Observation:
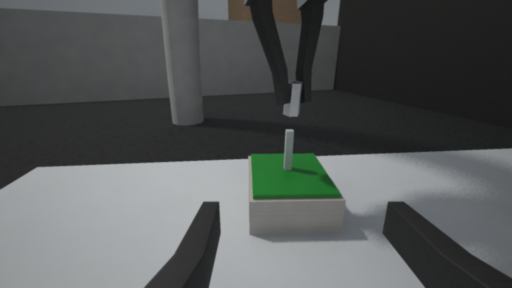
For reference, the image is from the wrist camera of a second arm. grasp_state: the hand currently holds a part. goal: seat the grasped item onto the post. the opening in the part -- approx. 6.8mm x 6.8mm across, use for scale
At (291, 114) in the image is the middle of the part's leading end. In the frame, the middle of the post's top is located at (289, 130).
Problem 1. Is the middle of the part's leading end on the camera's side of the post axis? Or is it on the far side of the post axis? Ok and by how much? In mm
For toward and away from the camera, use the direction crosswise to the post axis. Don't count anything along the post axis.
Unclear from this view: somewhere between 9.0 mm to the camera's side and 3.0 mm to the far side. I'd look again from closer, or from another side.
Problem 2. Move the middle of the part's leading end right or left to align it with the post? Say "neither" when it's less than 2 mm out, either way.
neither
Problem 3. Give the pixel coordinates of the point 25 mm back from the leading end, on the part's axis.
(294, 83)
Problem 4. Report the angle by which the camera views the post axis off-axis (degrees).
73°
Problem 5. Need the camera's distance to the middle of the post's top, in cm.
21.0 cm
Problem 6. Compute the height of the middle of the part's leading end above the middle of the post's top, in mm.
15.0 mm
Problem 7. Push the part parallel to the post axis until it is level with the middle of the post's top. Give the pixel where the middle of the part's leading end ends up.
(290, 131)
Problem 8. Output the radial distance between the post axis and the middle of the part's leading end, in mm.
3.3 mm
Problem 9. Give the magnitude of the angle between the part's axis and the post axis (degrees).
5°
